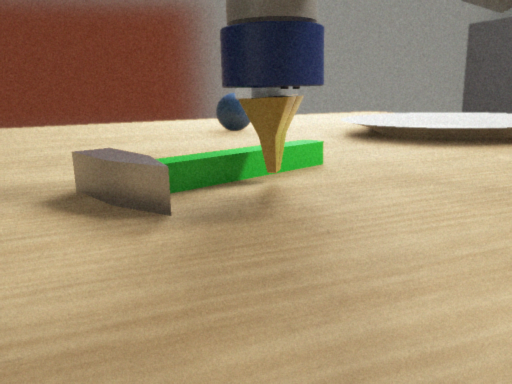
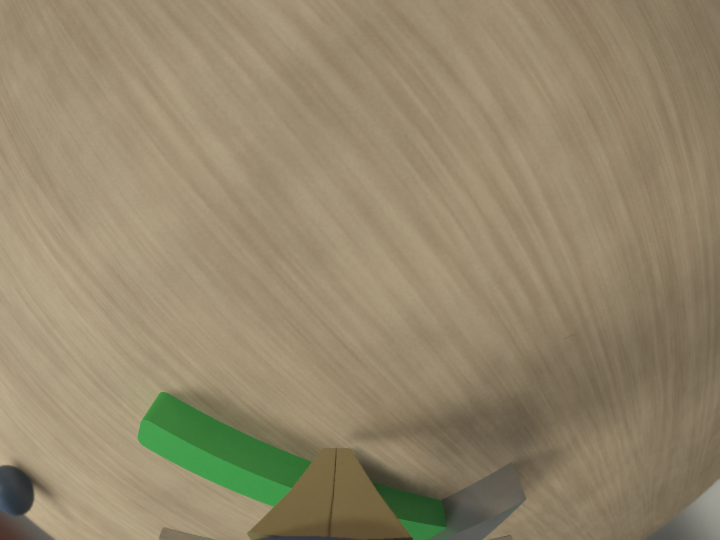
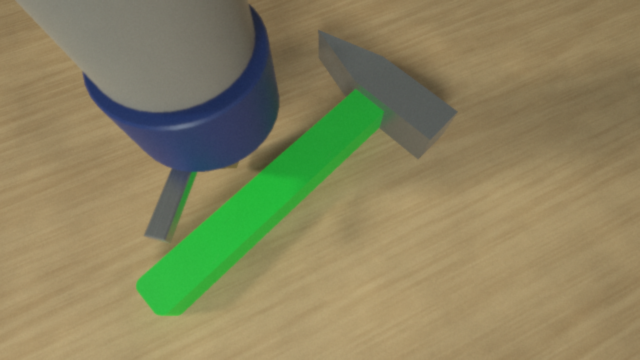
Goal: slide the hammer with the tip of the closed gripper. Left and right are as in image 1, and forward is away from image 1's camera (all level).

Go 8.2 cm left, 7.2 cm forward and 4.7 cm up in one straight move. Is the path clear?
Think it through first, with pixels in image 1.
Path of the gripper's tip: (273, 171) to (166, 100)
Height above the table: 0.7 cm to 5.4 cm
After 1.6 cm, a finger hits the hammer at (254, 151).
Answer: No.
